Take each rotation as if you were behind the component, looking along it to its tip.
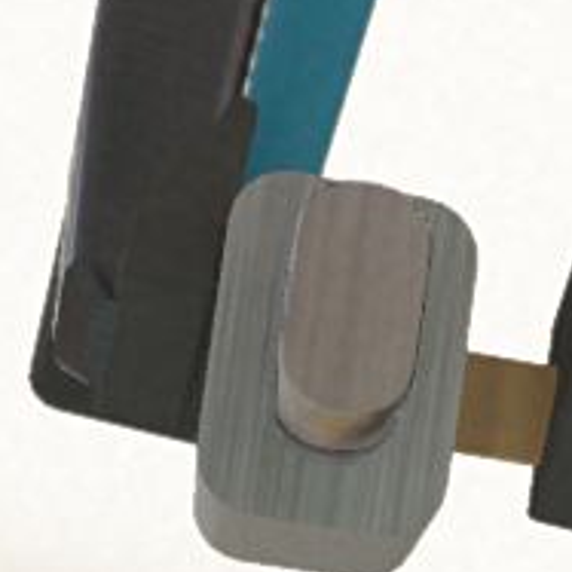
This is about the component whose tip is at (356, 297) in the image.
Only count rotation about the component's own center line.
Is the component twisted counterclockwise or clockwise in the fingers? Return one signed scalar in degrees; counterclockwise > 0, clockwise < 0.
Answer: -5
